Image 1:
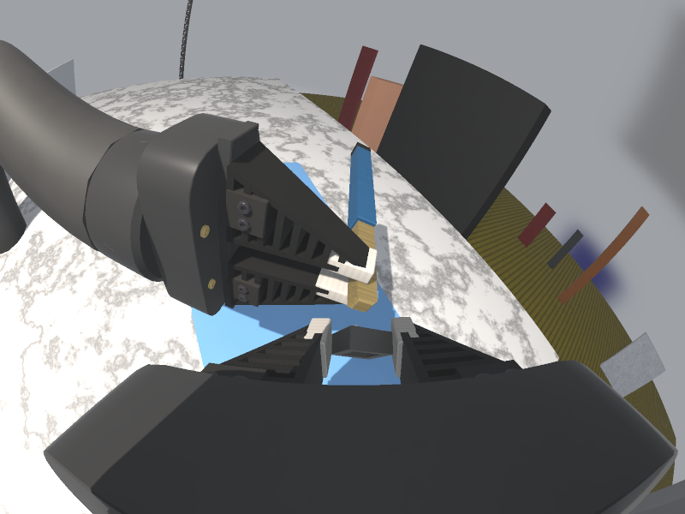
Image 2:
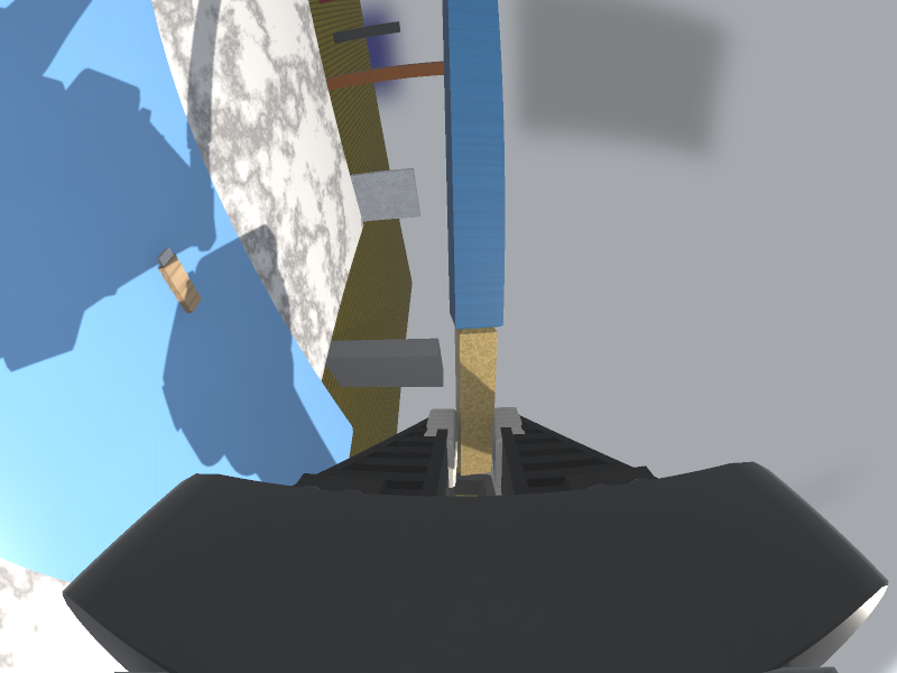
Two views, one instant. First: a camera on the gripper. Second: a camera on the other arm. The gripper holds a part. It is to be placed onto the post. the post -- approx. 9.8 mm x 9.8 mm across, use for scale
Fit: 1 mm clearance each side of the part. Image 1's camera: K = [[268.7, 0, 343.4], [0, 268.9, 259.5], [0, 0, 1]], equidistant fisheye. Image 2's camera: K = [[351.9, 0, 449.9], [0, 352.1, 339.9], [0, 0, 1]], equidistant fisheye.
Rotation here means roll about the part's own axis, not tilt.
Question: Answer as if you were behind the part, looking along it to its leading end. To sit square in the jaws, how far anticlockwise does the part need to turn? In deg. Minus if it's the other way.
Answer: 28.0
